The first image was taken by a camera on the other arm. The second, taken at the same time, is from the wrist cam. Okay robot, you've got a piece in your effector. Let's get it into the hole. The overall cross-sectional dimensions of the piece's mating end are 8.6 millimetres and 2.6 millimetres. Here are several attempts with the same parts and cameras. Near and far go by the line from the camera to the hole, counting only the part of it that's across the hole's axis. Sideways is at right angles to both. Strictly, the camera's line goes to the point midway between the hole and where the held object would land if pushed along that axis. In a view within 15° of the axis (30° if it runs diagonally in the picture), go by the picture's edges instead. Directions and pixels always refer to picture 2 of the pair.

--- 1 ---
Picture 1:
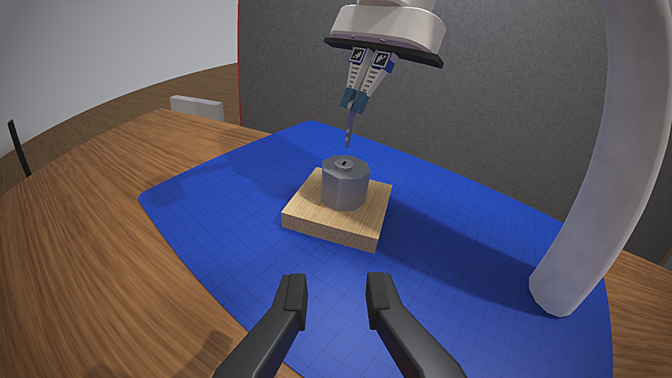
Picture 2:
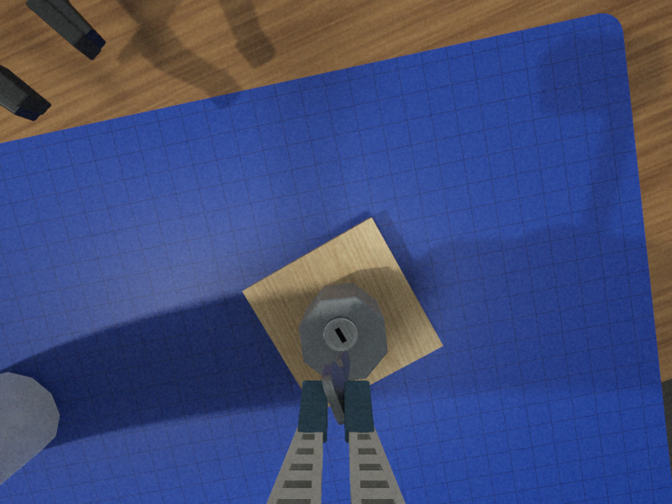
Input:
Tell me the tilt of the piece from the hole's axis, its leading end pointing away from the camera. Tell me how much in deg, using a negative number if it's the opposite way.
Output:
3
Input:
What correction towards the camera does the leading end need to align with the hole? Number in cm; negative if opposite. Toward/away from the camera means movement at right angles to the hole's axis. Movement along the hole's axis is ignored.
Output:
0.3
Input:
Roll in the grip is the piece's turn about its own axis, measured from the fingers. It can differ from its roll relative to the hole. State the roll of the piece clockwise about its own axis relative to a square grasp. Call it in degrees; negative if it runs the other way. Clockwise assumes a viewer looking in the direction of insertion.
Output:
-22
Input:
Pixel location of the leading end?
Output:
(345, 353)
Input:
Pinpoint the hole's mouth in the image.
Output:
(340, 335)
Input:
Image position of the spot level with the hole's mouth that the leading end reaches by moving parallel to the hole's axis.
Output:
(344, 341)
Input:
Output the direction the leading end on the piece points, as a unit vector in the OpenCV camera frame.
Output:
[0.10, -0.05, 0.99]

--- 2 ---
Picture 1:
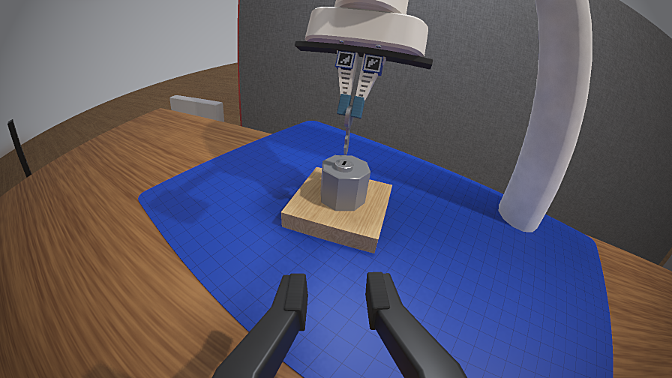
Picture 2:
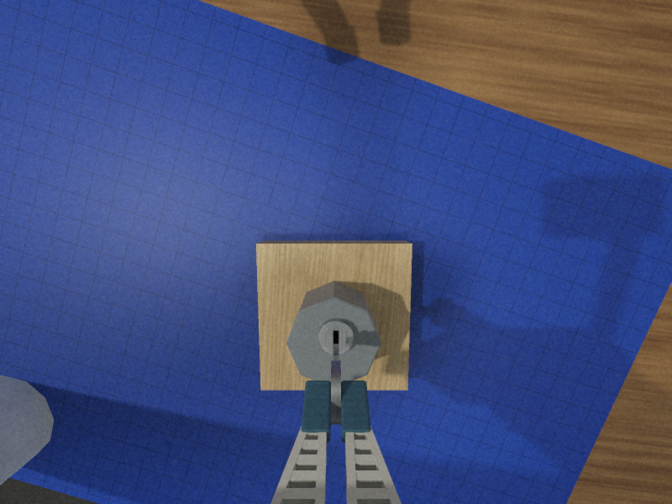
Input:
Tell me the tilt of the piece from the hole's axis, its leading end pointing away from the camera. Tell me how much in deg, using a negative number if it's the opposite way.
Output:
0
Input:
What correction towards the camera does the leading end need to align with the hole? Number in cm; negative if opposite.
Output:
0.0
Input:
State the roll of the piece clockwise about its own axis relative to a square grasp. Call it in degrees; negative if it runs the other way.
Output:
0
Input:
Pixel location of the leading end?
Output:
(336, 346)
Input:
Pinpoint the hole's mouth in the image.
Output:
(336, 338)
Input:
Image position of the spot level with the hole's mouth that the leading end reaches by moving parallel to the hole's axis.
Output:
(336, 338)
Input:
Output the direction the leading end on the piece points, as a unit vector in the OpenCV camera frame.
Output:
[0.00, -0.13, 0.99]

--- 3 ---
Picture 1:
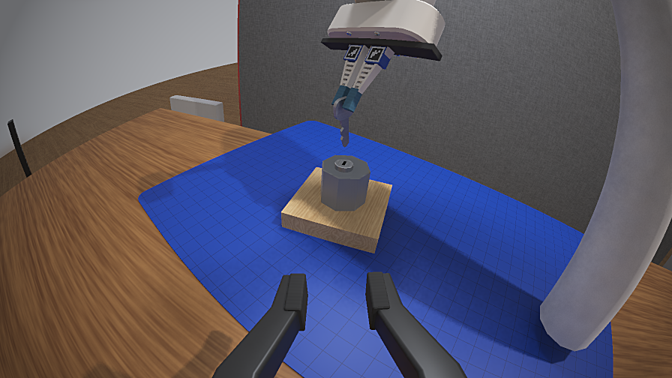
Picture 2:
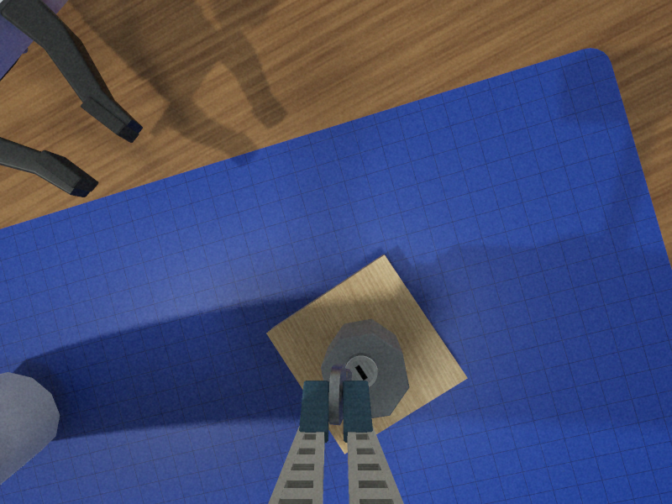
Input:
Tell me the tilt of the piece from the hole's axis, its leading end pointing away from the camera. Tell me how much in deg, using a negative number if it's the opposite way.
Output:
11
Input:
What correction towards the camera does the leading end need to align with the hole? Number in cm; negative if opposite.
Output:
-0.7
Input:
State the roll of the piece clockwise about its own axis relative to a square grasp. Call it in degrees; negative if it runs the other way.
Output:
2
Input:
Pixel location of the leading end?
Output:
(349, 374)
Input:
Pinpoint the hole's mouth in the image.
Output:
(361, 372)
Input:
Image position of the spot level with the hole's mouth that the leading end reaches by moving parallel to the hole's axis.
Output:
(351, 359)
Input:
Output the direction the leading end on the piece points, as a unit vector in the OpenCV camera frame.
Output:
[0.14, 0.20, 0.97]

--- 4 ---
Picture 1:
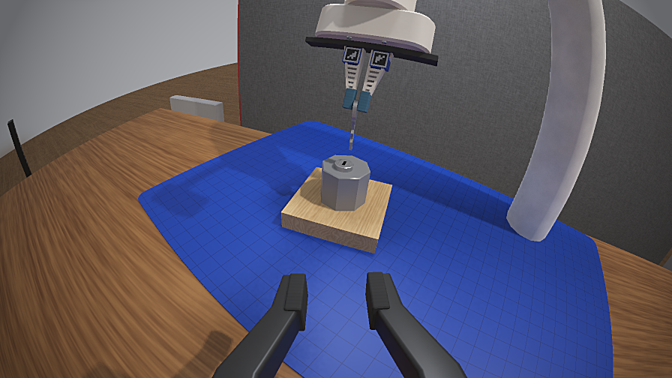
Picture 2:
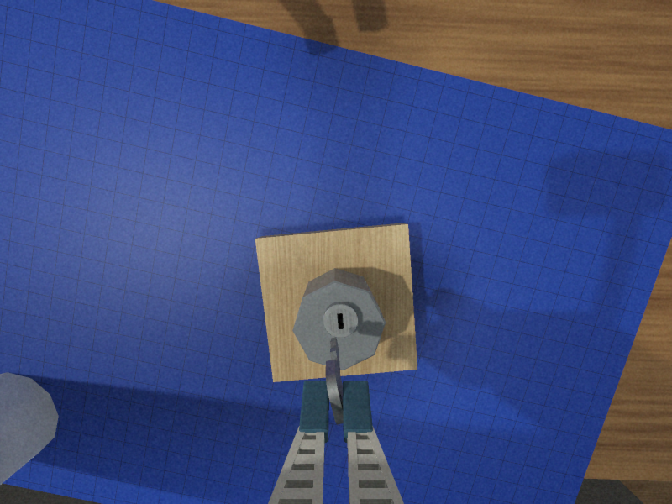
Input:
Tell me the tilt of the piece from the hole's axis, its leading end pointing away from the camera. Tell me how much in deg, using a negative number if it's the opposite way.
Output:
-5
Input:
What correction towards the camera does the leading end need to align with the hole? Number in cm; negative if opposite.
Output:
0.5
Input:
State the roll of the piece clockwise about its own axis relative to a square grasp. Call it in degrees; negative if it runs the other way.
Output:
-13
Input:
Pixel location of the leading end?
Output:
(334, 339)
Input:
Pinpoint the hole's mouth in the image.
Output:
(340, 321)
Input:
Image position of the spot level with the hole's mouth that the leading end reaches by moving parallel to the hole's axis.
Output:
(334, 329)
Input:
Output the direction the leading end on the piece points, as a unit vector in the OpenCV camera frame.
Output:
[-0.02, -0.21, 0.98]

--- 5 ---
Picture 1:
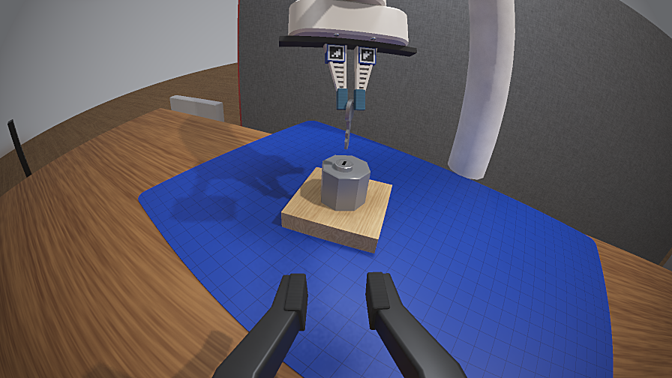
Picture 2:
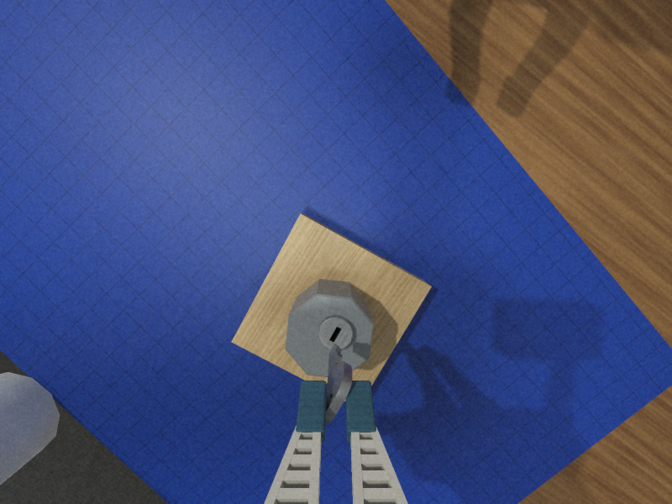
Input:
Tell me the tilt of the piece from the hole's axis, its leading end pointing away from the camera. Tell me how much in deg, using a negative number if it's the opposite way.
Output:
0
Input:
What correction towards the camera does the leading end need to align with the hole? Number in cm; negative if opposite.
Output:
0.0
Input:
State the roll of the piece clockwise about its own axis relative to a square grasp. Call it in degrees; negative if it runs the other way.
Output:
29
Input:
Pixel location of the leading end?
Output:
(335, 346)
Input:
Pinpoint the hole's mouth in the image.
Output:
(335, 334)
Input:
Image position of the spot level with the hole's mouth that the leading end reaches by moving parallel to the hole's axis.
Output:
(335, 334)
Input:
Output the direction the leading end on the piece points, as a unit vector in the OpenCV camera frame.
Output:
[0.00, -0.13, 0.99]

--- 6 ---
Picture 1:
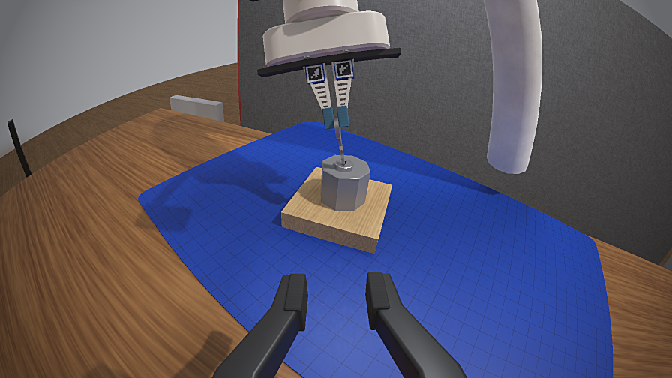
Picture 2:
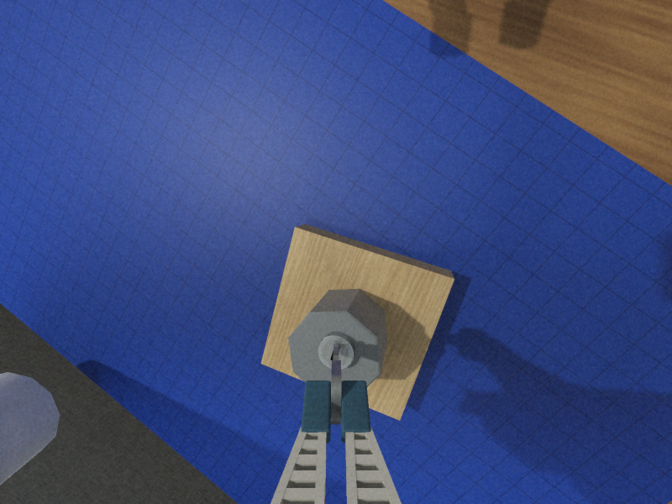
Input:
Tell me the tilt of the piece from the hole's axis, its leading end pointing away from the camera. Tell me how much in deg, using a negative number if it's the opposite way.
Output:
9
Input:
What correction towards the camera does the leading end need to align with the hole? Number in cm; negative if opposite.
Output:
-0.5
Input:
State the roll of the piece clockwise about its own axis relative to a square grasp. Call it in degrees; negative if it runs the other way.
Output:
1
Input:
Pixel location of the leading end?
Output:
(335, 346)
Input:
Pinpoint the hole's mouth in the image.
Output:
(335, 353)
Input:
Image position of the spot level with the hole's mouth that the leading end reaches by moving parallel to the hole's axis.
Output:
(336, 345)
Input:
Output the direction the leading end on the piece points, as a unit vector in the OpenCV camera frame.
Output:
[0.00, -0.13, 0.99]
